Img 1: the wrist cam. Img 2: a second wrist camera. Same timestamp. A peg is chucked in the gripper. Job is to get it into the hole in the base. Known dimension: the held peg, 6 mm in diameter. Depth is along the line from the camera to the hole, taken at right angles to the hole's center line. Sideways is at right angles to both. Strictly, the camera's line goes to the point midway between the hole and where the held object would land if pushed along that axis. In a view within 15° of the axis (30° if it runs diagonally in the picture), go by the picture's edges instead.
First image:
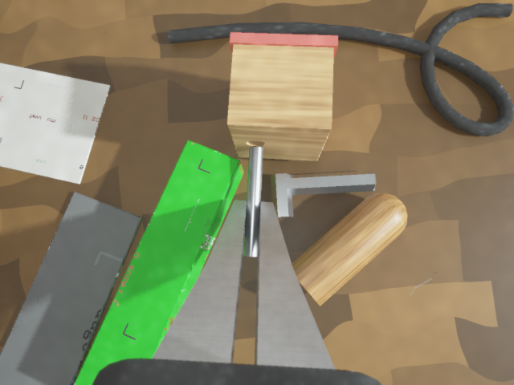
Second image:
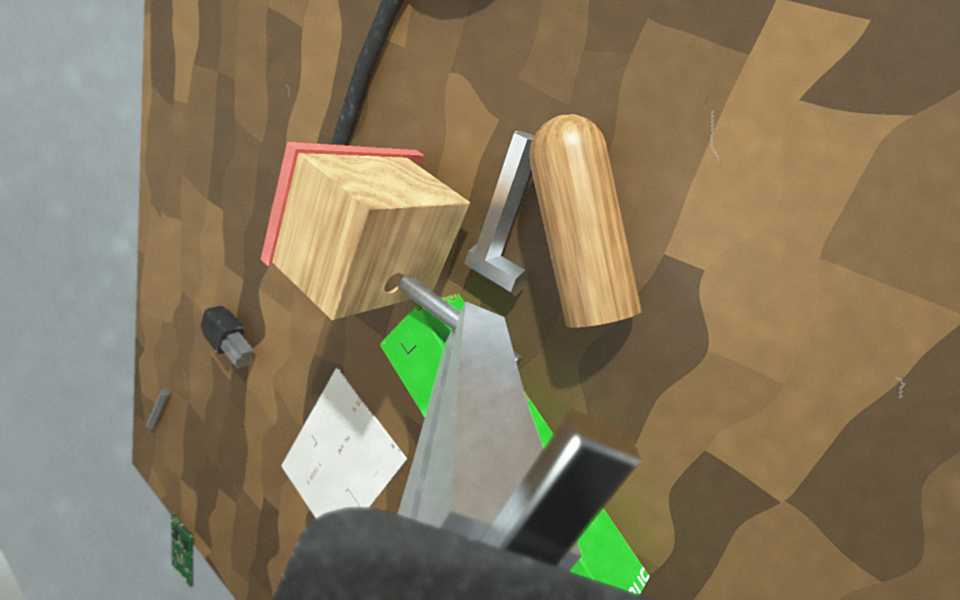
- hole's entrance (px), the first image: (255, 143)
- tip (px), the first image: (256, 147)
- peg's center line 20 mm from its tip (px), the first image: (253, 193)
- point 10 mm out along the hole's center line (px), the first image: (254, 166)
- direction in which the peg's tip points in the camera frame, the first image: [0.05, -1.00, 0.08]
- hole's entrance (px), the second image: (394, 283)
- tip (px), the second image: (403, 281)
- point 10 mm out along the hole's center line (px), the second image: (415, 301)
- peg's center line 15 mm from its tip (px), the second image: (438, 307)
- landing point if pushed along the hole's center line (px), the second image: (403, 281)
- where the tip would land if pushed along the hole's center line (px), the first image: (256, 146)
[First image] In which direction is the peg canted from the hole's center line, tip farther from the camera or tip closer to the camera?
closer
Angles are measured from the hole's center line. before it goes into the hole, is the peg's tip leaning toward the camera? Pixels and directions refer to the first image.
yes
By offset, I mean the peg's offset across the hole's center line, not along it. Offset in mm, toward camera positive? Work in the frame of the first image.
-4.0 mm
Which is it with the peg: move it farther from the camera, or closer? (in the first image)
Move it closer to the camera, 4.0 mm.
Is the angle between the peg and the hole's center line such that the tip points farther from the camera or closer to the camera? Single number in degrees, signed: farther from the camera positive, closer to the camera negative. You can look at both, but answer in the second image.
-4
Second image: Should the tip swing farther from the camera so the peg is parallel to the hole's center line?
yes
